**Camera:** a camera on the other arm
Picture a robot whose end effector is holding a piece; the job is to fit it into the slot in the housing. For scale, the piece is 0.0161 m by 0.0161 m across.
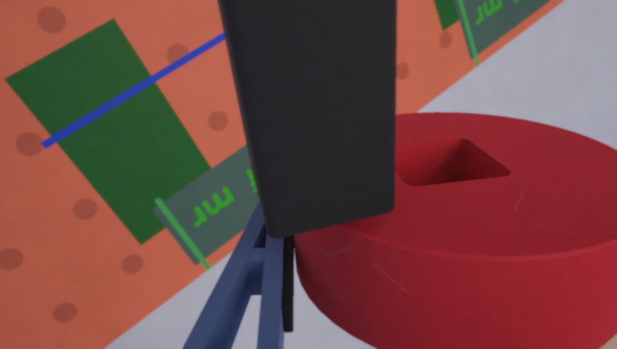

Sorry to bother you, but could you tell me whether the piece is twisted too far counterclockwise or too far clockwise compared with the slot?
Counterclockwise
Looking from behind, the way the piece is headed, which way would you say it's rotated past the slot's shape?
Counterclockwise.
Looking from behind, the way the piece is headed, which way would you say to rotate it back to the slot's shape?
Clockwise.
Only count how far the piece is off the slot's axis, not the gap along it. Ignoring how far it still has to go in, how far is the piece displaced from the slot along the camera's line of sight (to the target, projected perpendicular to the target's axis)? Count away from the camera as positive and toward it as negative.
-19.0 mm
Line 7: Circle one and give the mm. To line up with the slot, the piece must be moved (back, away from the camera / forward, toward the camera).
Back, away from the camera, 19.0 mm
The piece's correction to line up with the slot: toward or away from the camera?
Away
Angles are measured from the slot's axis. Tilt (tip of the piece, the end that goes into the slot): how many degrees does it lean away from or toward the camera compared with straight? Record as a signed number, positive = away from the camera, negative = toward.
12°
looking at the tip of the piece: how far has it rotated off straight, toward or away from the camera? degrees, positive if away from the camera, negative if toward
+12°
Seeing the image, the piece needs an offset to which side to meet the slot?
The right
